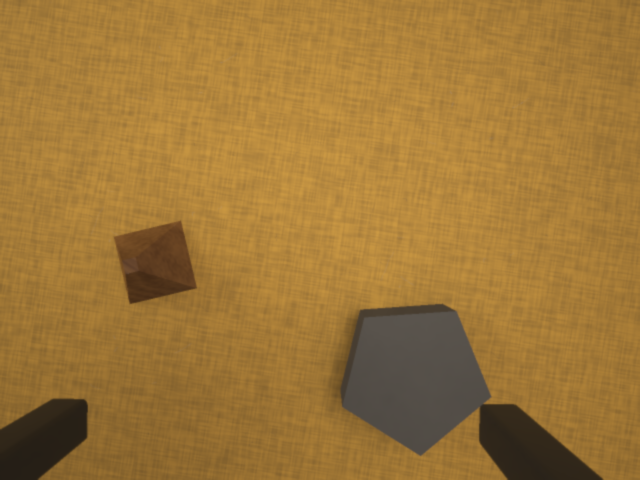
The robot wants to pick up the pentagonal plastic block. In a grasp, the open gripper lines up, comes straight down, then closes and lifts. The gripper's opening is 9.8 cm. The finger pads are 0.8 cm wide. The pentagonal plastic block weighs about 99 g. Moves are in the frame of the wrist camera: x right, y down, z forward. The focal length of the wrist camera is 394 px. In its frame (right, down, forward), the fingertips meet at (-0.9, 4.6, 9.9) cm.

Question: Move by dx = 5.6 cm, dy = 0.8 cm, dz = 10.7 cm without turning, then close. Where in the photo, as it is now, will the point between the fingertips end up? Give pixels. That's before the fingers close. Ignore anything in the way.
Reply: (408, 343)

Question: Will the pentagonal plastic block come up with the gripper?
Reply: No
